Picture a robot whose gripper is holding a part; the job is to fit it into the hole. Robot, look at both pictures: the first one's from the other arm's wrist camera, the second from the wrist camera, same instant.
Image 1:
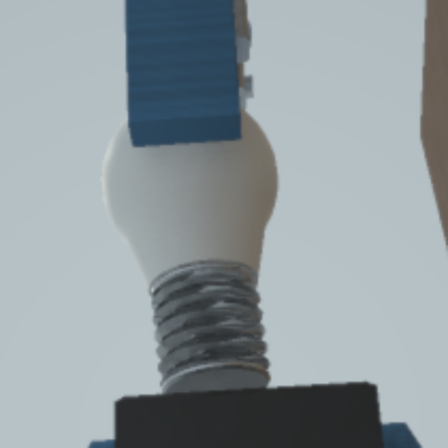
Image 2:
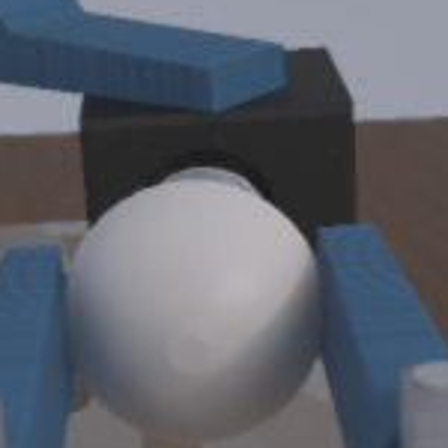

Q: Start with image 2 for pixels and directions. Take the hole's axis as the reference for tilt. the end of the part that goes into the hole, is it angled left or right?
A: right
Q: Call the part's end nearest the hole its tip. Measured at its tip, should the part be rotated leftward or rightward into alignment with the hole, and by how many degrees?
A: Leftward, 3.3°
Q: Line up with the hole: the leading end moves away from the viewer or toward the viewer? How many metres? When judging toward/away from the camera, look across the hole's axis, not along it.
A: Away, 0.0003 m
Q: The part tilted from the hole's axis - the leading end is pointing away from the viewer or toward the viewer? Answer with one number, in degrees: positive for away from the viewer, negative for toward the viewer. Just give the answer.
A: 4.3
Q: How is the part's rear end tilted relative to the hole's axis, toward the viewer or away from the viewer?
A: Toward
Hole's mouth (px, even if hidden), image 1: (221,429)
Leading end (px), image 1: (216,388)
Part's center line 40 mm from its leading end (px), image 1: (186,155)
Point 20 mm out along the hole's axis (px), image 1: (215,308)
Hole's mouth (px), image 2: (207,215)
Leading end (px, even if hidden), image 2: (205,228)
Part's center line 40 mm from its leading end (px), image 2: (191,326)
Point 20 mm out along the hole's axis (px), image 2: (212,266)
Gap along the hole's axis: 0.0064 m
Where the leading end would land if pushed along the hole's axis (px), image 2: (203,212)
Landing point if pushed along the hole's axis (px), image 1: (218,428)
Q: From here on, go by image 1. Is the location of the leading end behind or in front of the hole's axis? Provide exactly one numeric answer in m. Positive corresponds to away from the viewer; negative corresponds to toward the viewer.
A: -0.0004
